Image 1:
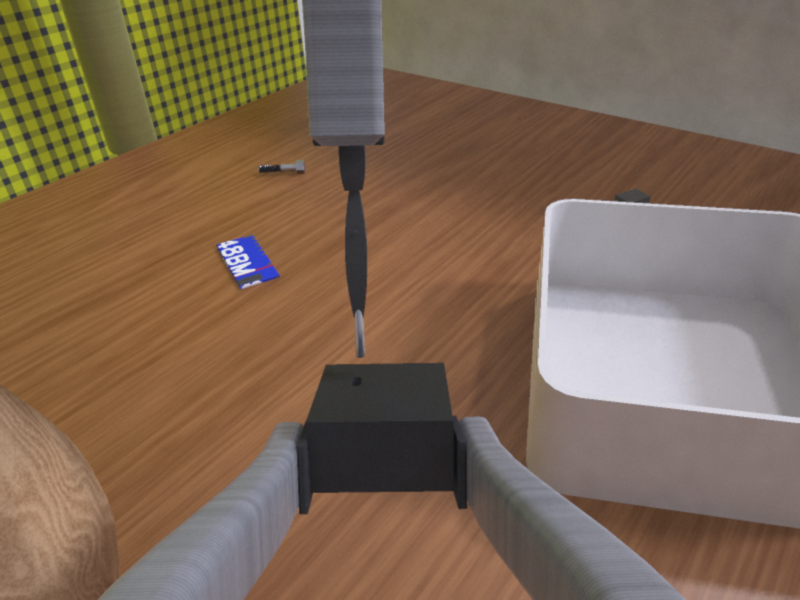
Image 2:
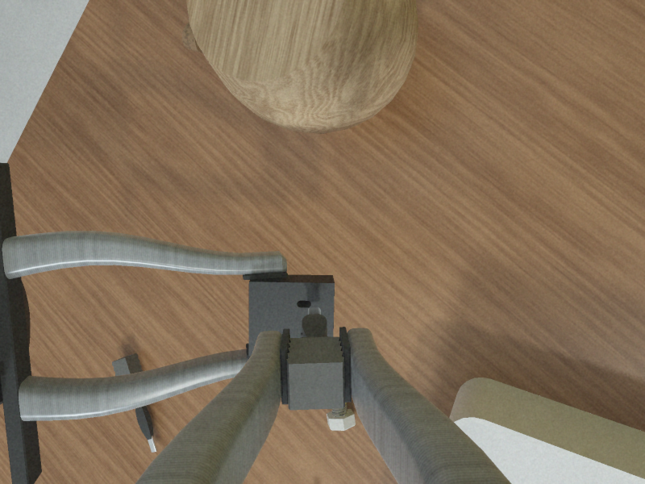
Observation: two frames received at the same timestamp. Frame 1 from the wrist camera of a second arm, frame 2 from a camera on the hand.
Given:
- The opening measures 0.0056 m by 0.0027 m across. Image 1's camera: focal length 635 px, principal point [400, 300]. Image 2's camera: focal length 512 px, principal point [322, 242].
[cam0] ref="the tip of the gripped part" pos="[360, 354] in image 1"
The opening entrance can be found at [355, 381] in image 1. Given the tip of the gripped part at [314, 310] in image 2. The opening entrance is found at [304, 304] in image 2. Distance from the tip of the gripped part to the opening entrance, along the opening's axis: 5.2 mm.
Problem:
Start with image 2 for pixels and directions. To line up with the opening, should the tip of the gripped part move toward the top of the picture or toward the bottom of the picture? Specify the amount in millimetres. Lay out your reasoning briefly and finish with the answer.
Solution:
Tip at [314, 310], opening at [304, 304]
Gap along the axis ≈ 5.2 mm
Pushed straight in, it lands at [313, 306]
Its miss has a component of 2.7 px toward the bottom of the picture
Scale that way ≈ 2.53 px/mm
Offset = 2.7 / 2.53 = 1.1 mm
=> Up, 1.1 mm
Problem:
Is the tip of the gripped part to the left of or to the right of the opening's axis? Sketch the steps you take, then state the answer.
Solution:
Tip at [314, 310], opening at [304, 304]
Gap along the axis ≈ 5.2 mm
Pushed straight in, it lands at [313, 306]
Its miss has a component of 9.8 px right
Scale that way ≈ 2.59 px/mm
Offset = 9.8 / 2.59 = 3.8 mm
=> Right
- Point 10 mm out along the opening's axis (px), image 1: [354, 340]
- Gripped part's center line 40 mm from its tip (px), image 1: [353, 182]
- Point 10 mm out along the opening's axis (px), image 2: [303, 310]
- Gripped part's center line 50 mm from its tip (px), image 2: [315, 356]
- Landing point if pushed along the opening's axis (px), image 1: [361, 375]
